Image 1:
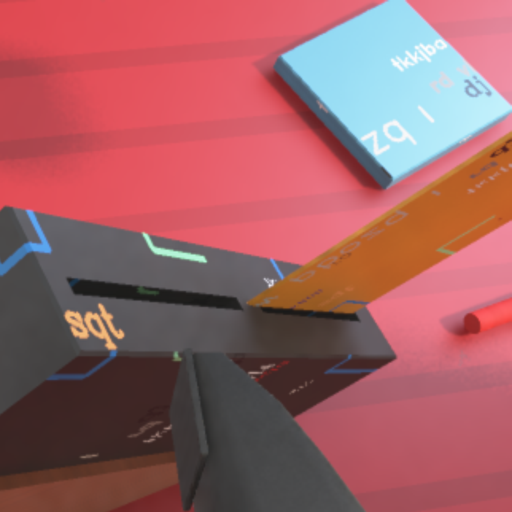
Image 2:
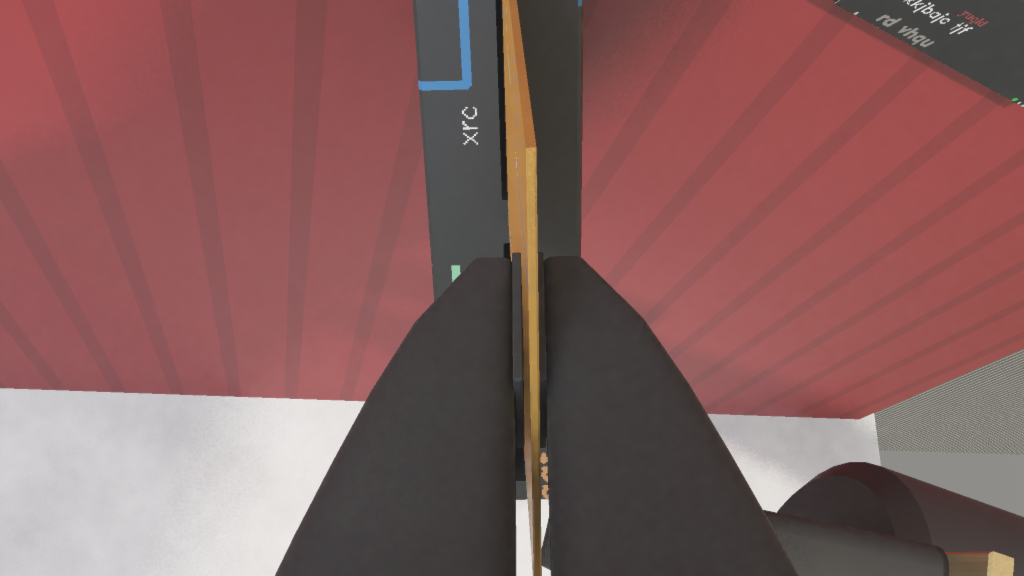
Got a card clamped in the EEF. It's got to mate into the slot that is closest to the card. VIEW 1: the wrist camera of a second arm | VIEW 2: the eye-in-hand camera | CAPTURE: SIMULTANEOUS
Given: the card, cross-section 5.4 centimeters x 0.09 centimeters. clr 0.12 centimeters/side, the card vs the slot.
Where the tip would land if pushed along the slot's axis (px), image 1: (301, 310)

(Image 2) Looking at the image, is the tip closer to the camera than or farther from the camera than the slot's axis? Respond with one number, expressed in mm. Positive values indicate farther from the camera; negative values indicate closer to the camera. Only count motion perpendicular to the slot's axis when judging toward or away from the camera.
6.7

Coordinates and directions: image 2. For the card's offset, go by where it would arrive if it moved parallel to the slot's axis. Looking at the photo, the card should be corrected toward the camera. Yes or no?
Yes
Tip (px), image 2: (507, 85)
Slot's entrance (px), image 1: (313, 311)
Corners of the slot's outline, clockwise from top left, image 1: (255, 299), (354, 311), (361, 321), (263, 312)
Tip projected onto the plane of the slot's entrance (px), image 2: (507, 84)
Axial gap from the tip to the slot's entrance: 0.7 mm
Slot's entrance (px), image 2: (506, 44)
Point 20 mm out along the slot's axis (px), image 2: (505, 86)

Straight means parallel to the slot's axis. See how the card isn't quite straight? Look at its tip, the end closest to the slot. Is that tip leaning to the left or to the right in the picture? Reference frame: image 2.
Left
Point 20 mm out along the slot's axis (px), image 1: (390, 261)
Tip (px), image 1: (304, 308)

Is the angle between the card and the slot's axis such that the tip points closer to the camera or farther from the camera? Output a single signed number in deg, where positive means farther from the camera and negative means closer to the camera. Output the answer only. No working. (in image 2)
-1
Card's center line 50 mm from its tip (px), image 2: (519, 228)

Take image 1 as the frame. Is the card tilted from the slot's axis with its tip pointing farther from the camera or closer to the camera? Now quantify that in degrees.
Farther, 2°

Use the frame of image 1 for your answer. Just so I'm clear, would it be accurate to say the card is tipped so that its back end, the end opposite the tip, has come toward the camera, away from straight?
Yes

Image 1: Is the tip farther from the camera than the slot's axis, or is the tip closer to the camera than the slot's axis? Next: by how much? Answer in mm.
Closer, 6.5 mm

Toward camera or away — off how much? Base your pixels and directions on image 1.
6.5 mm toward the camera.
